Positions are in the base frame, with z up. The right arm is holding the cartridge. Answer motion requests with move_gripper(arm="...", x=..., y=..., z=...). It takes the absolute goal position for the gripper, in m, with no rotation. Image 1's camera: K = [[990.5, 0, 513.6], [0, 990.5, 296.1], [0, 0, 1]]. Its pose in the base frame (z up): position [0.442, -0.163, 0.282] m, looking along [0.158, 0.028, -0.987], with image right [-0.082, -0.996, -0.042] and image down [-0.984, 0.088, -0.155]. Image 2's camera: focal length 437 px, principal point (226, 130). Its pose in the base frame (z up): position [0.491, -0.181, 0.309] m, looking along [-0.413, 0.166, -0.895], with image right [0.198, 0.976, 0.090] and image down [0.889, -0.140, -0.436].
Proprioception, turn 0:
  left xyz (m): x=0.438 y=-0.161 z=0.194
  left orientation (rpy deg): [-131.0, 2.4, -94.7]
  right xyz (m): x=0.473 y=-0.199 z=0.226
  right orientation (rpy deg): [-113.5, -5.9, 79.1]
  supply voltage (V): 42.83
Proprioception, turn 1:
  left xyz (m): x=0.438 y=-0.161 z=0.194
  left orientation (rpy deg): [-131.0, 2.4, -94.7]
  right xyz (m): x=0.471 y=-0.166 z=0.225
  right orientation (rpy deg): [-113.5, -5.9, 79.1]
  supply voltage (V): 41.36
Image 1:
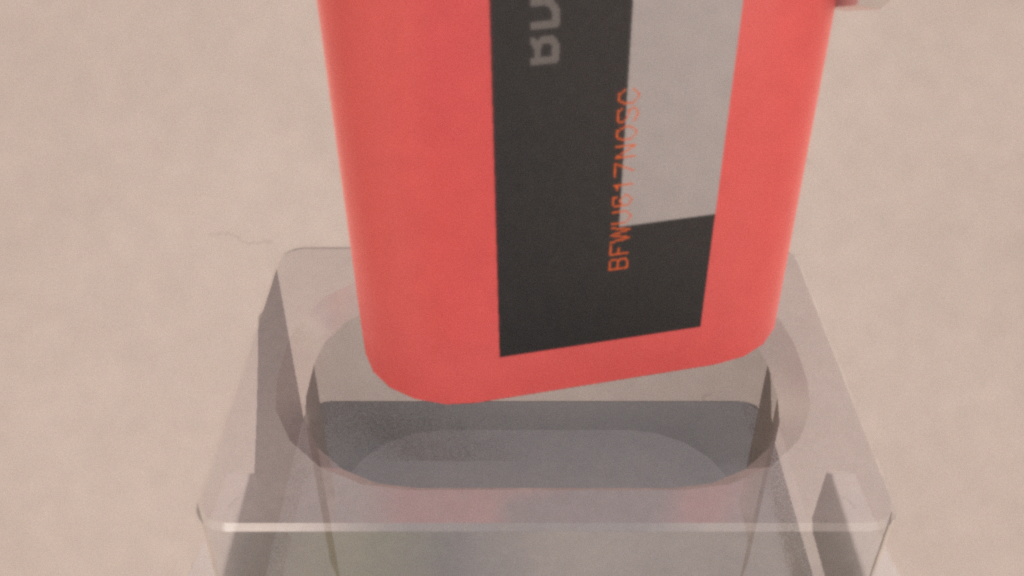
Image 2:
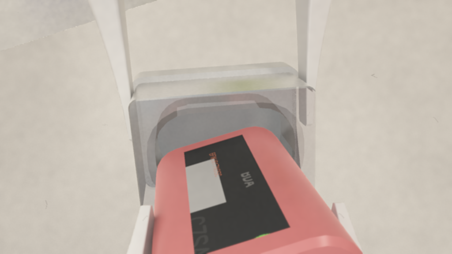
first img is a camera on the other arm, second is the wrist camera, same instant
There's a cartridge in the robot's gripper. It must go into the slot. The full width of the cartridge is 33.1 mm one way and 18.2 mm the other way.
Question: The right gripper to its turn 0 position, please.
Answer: move_gripper(arm="right", x=0.473, y=-0.199, z=0.226)
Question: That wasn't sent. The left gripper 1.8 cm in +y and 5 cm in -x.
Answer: move_gripper(arm="left", x=0.388, y=-0.143, z=0.194)
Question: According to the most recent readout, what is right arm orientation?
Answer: [-113.5, -5.9, 79.1]
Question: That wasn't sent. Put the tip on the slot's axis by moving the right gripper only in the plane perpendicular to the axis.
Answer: move_gripper(arm="right", x=0.469, y=-0.164, z=0.227)
